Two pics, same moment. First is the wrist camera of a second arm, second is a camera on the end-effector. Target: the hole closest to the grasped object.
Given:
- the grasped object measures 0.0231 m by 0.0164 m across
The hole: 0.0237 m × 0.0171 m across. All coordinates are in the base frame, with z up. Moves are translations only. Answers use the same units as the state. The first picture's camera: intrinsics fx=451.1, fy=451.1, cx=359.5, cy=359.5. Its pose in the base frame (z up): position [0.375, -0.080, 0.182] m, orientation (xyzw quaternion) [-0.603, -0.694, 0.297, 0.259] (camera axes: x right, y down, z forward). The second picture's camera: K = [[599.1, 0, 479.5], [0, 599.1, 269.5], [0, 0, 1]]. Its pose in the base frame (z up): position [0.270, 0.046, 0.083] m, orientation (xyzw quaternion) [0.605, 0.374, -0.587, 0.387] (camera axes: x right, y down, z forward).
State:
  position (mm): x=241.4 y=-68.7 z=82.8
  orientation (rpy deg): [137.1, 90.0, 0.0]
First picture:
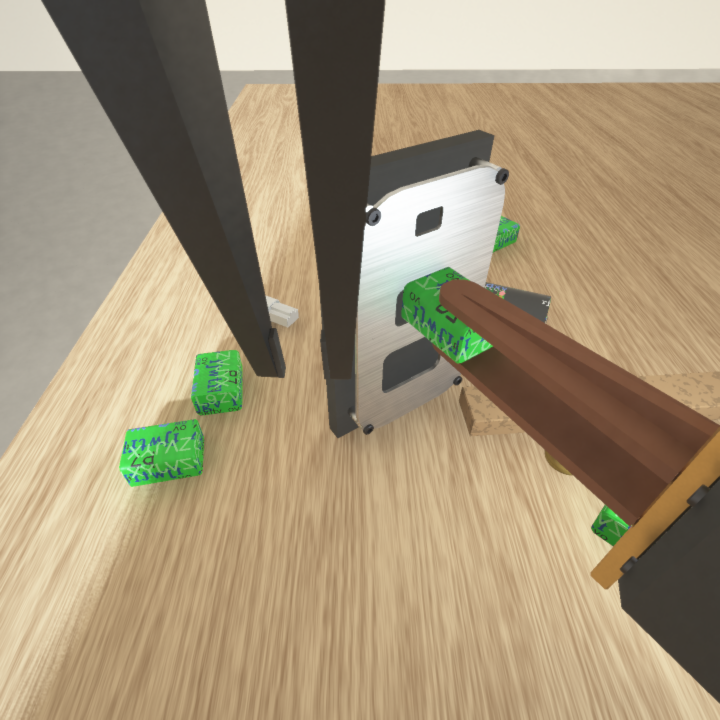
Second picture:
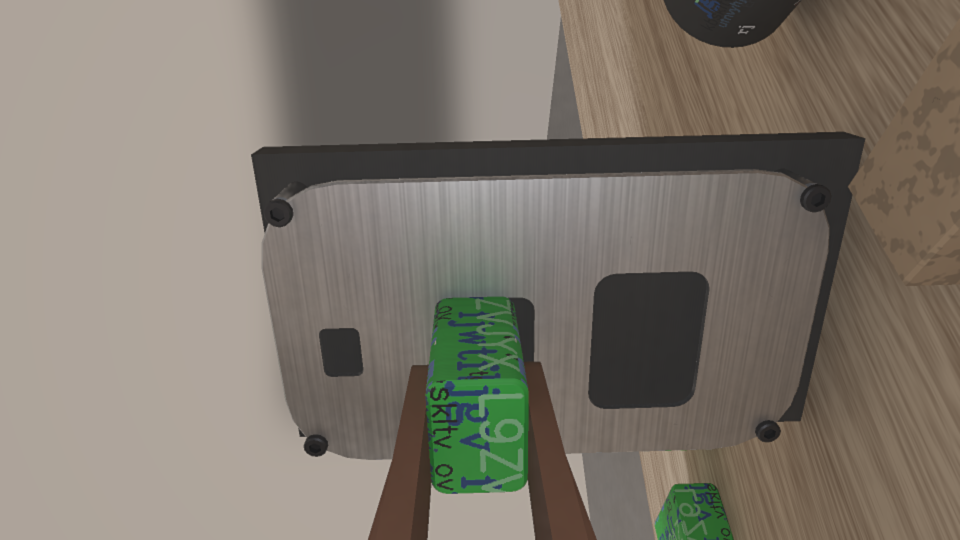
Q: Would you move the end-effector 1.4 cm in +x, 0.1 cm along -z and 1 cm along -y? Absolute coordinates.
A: x=255.4 y=-78.7 z=81.8
